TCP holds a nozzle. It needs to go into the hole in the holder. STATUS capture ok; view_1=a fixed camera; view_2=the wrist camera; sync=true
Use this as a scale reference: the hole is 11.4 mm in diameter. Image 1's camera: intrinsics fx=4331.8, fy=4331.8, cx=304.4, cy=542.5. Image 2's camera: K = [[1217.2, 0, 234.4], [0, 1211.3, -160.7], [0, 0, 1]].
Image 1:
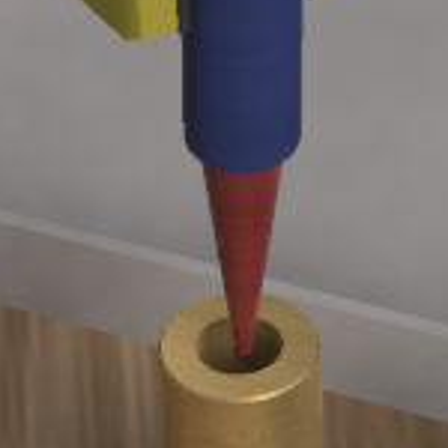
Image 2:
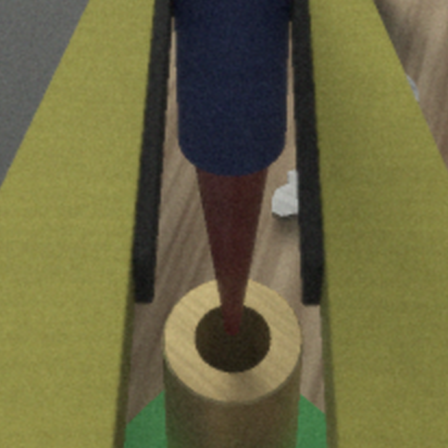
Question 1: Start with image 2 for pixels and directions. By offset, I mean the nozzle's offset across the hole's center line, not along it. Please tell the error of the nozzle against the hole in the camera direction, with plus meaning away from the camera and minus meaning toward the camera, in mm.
+1 mm

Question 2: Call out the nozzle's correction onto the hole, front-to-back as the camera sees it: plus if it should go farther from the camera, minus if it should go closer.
-1 mm

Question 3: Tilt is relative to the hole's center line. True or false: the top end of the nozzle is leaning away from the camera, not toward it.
True

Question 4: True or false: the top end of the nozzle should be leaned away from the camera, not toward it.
False

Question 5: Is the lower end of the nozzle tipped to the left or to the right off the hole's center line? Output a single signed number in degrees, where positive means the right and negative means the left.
1

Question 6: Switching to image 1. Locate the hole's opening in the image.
(239, 344)

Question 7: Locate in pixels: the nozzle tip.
(243, 349)

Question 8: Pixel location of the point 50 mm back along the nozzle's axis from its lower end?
(242, 62)

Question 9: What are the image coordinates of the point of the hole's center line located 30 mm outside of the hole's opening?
(229, 165)

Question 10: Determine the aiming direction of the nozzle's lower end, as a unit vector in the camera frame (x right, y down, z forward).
[-0.01, 0.65, 0.76]

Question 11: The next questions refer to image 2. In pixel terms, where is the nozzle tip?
(232, 329)

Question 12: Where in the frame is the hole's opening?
(232, 337)

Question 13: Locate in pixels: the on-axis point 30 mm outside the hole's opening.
(234, 205)

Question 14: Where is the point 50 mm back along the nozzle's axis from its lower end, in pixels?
(232, 69)

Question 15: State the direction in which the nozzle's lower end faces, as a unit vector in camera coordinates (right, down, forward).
[0.00, 0.87, 0.50]

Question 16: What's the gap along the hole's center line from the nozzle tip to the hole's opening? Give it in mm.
0 mm

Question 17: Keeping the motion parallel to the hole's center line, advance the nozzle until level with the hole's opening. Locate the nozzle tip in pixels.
(232, 329)

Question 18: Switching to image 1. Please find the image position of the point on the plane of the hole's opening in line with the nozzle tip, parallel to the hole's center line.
(243, 350)

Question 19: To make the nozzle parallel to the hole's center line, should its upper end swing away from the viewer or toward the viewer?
Away

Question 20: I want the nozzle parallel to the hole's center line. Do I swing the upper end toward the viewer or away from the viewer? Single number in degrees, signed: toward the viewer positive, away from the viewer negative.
-4

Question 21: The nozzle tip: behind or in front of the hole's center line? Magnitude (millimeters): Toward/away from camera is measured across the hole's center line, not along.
In front, 1 mm

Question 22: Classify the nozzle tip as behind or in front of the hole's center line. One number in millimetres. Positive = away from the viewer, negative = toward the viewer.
-1
